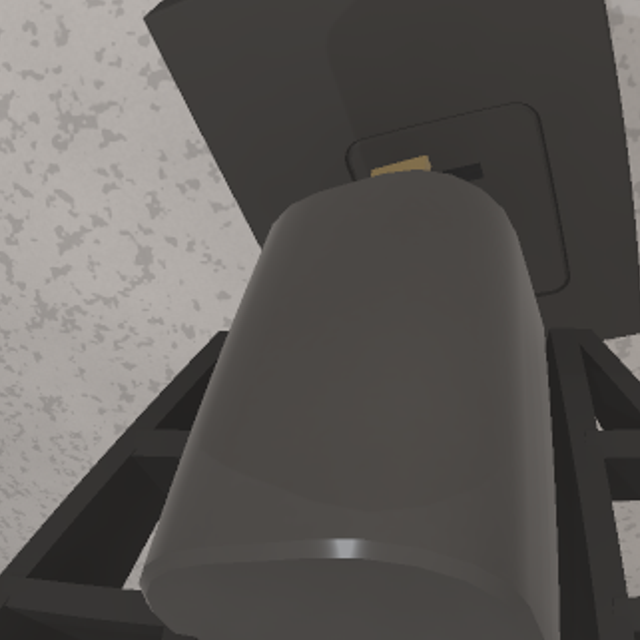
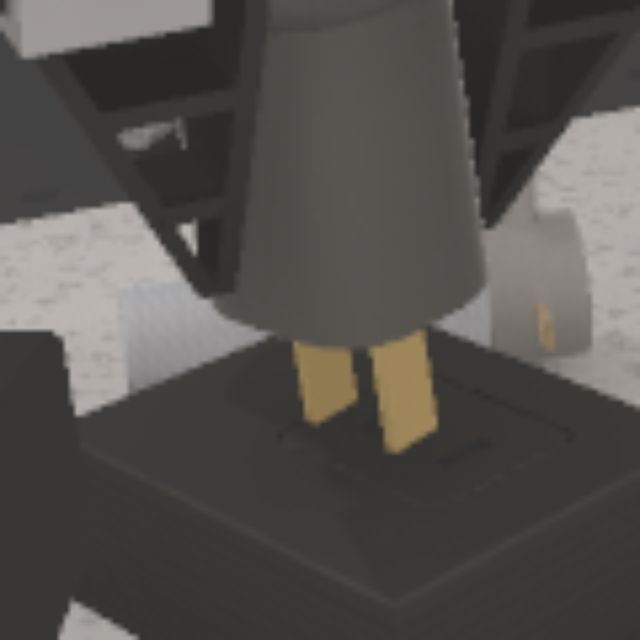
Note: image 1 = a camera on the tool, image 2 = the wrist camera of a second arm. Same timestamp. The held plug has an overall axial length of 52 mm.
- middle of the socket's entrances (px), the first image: [465, 221]
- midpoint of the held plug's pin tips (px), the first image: [420, 212]
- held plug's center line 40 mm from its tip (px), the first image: [381, 514]
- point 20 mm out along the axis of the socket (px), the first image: [474, 337]
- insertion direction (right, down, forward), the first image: [0.05, -0.73, 0.69]
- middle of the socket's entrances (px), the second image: [426, 435]
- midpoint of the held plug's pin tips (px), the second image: [372, 426]
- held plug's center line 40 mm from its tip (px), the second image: [318, 87]
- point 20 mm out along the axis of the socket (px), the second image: [413, 269]
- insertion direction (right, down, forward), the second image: [0.02, 0.94, 0.34]
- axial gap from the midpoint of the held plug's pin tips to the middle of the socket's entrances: 2 mm
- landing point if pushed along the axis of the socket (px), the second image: [373, 440]
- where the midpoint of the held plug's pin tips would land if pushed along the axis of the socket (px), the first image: [420, 204]
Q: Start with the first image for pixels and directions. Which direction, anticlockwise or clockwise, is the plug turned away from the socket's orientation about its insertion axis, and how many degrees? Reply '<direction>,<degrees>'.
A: anticlockwise,3
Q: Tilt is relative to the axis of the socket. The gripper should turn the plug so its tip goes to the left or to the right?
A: So the tip goes to the left.
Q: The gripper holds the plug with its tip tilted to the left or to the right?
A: The tip is tilted to the right.
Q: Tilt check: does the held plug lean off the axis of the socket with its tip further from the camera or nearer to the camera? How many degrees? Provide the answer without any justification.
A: further, 1 deg
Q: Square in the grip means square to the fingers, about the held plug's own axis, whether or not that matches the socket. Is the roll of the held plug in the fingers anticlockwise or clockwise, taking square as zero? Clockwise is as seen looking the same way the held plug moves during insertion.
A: anticlockwise
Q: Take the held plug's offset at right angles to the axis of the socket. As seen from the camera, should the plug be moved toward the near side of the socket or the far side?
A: far
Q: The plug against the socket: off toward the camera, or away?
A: toward the camera
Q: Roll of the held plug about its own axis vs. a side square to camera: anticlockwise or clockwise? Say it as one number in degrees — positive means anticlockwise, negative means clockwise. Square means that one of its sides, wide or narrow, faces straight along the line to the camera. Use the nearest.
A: 25
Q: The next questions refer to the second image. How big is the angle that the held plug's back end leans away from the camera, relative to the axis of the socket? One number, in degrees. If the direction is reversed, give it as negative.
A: -1
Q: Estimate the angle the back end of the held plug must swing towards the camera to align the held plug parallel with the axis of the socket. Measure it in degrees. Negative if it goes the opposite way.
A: -1
